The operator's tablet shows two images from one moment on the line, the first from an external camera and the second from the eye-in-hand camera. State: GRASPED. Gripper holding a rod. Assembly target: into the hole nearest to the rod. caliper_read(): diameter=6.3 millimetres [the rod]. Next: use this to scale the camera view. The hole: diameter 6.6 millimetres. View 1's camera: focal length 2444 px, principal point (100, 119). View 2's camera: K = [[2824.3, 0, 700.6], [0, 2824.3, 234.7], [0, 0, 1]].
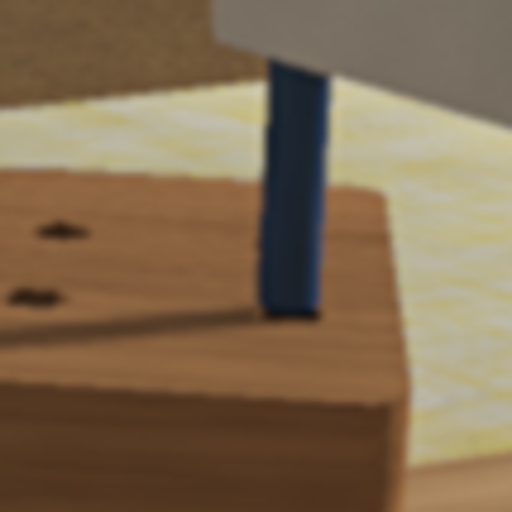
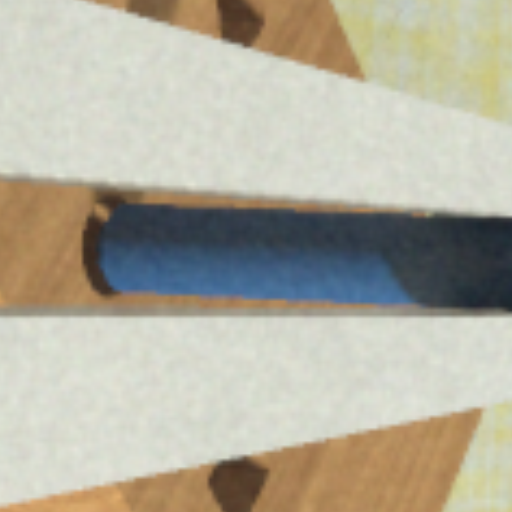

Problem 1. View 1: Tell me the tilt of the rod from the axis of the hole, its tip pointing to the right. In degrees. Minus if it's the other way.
0

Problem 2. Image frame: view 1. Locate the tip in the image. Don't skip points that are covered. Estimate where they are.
(286, 311)

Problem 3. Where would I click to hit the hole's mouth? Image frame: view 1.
(286, 313)

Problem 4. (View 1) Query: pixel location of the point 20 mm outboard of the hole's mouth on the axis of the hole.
(297, 111)

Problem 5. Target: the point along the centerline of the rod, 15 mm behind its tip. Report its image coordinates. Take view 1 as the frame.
(295, 161)

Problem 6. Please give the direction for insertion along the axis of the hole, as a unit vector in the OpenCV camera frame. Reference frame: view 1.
[-0.04, 0.98, 0.21]

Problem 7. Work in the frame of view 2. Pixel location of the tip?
(112, 247)

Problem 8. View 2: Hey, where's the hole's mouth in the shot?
(110, 246)

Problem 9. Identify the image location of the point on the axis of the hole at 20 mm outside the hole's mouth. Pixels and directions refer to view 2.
(364, 256)

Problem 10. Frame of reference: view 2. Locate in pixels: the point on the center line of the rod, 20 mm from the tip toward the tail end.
(366, 258)

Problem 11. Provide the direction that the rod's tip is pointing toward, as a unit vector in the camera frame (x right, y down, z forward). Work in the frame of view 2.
[-0.94, -0.04, 0.35]

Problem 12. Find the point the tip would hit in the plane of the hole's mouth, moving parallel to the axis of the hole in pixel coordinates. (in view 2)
(110, 247)

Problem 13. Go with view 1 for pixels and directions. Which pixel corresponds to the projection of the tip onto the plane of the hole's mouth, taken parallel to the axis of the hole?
(286, 312)
